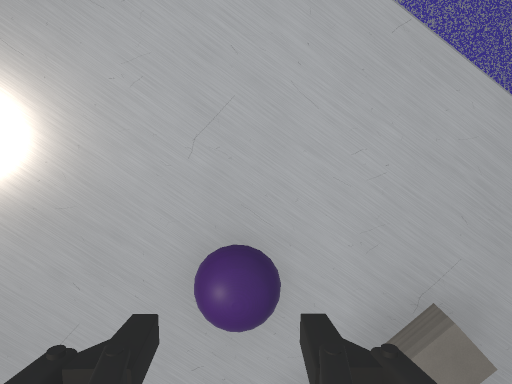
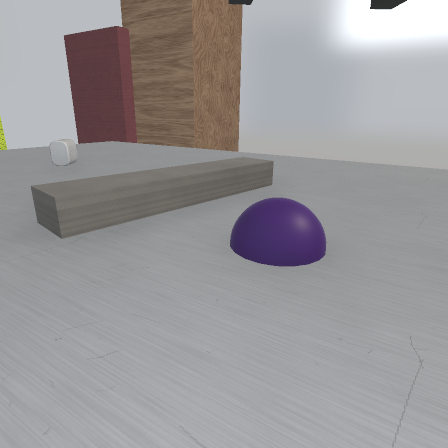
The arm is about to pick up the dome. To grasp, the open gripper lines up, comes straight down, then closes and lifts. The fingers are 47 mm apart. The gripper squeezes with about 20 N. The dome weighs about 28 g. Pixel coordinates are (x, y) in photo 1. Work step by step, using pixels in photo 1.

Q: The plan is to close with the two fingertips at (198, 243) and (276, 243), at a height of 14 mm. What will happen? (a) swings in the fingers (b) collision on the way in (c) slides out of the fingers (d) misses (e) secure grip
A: Way in: clear.
Between the pads: nothing. They close 4 mm to the side of it.
Answer: d
